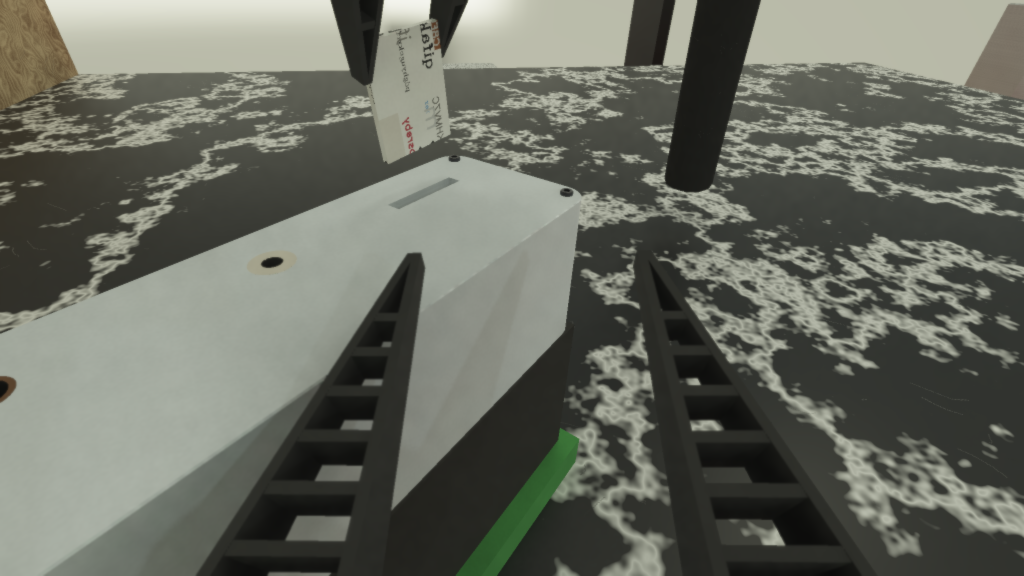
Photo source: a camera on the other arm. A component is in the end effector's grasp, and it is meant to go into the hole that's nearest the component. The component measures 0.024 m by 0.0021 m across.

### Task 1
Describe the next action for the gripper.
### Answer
Swing the component's tail end 5° right and 7° farther from the camera, pivoting on its bottom. Roll it 7° counterclockwise, as seen from its tail end. Move the component 1.0 mm right and 5.8 mm closer to the camera. Then push it straight in.

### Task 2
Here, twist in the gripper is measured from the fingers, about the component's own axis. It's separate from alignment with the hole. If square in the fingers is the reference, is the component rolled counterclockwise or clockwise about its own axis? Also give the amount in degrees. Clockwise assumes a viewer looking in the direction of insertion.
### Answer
Clockwise, 7°
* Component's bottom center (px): x=418, y=147
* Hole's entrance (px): x=425, y=192
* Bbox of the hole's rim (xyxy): [387, 177, 459, 209]
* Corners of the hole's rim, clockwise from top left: x=387, y=204, x=448, y=177, x=459, y=180, x=398, y=209
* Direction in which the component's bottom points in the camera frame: [0.02, 0.73, 0.69]
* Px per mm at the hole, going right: 3.4
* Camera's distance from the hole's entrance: 15.0 cm
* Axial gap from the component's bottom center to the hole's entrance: 11.6 mm
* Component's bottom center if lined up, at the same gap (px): x=422, y=154
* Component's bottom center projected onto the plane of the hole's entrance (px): x=421, y=184
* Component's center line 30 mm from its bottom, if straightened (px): x=409, y=34
